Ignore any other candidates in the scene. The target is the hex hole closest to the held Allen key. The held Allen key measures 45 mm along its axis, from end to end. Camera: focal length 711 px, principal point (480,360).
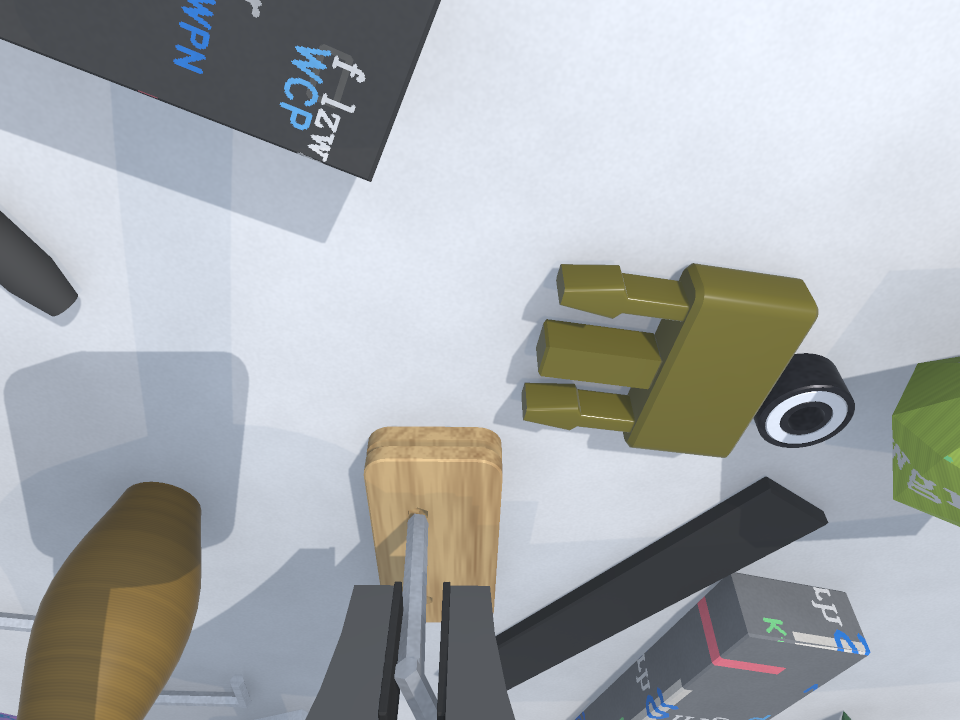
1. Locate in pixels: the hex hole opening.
(418,514)

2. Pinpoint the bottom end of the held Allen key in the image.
(418,521)

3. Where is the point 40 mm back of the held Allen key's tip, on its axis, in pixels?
(411,664)

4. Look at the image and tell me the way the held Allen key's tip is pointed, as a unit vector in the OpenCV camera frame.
[-0.05, -0.37, 0.93]

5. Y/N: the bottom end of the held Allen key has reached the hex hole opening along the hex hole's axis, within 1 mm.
yes

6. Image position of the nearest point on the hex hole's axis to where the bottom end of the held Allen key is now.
(417,518)

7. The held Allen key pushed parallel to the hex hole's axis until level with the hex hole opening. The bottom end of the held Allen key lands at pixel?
(418,517)

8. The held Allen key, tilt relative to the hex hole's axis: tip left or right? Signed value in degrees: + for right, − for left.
-0.7

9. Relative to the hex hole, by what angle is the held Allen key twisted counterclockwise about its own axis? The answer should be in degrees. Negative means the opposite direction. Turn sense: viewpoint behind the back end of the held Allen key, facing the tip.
+19.3

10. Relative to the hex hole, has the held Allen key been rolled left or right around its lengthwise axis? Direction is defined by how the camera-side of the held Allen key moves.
left

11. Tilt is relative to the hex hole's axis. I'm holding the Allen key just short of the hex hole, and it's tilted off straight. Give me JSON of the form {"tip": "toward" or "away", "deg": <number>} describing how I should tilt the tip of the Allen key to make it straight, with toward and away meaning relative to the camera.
{"tip": "toward", "deg": 21.2}

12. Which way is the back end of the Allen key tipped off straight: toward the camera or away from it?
The back end is tipped toward the camera.

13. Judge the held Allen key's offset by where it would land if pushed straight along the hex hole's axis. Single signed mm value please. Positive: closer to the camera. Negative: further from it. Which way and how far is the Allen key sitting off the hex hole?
-1.1
